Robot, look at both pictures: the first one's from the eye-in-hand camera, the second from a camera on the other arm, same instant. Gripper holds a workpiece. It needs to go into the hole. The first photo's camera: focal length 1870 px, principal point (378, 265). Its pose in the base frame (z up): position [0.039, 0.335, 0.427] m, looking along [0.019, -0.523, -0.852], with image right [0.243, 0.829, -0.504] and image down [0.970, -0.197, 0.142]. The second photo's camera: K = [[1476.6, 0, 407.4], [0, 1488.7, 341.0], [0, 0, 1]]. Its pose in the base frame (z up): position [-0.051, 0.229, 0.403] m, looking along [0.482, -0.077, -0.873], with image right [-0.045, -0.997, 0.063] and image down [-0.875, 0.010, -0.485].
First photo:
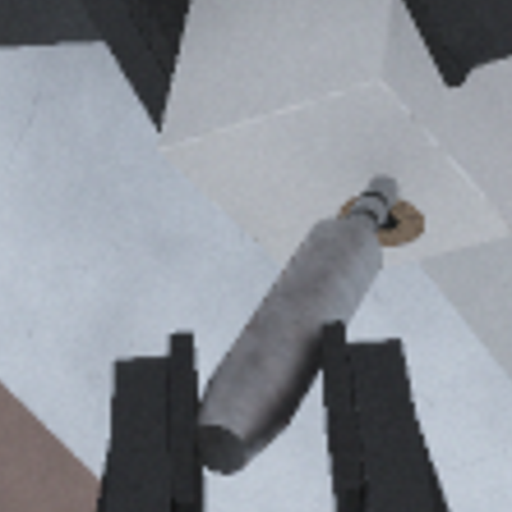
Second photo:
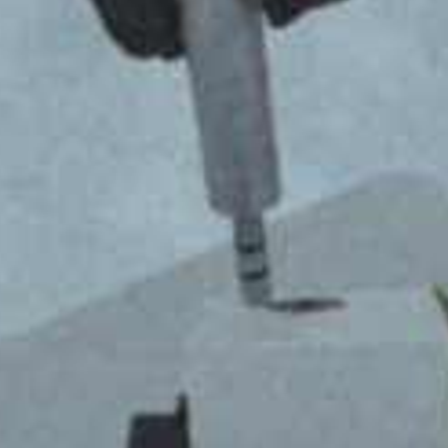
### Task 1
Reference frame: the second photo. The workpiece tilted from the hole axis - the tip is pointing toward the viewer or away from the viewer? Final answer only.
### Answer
Away

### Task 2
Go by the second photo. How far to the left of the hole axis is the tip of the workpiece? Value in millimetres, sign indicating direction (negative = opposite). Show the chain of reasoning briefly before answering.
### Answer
Tip at (257, 301), hole at (305, 305)
Gap along the axis ≈ 2.0 mm
Pushed straight in, it lands at (258, 318)
Its miss has a component of 46.8 px to the left
Scale that way ≈ 8.59 px/mm
Offset = 46.8 / 8.59 = 5.4 mm
Final answer: 5.4

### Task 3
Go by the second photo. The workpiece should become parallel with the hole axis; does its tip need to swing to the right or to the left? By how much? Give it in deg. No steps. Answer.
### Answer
3° left

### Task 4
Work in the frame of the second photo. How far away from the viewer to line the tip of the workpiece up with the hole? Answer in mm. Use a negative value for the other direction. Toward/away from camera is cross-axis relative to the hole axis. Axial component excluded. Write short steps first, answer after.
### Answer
The second photo: tip at (257, 301), hole at (305, 305)
The first photo: tip at (385, 187), hole at (381, 220)
Let g be the gap along the axis, d the offset away from the second photo's camera, and s the offset to the right in the second photo
s ≈ -5.4 mm
In the second photo it looks 0.6 mm out along the axis: 0.98 g + 0.18 d = 0.6
In the first photo it looks -0.1 mm across the axis (right is positive): 0.62 d - 0.78 s = -0.1
Solving: g = 1.9 mm, d = -7.0 mm
Final answer: 7.0

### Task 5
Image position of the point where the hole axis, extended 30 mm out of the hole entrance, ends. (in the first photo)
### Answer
(347, 456)

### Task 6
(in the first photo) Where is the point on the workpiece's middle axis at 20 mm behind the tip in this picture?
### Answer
(325, 282)

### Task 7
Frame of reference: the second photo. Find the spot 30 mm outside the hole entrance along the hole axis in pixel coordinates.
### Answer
(293, 46)

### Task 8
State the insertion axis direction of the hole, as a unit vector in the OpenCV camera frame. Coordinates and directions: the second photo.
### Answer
[0.03, 0.98, 0.21]

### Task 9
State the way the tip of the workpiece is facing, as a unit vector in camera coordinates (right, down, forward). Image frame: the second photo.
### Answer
[0.04, 0.79, 0.61]

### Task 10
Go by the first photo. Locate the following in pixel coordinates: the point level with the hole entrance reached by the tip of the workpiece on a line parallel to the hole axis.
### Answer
(387, 172)

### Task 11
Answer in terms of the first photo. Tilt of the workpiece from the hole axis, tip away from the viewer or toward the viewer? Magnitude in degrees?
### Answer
22° away

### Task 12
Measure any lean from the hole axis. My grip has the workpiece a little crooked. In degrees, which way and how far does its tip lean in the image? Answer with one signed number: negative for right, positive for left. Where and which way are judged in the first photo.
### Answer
-13°

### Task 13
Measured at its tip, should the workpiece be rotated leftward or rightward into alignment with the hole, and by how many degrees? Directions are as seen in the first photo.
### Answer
Leftward, 13°
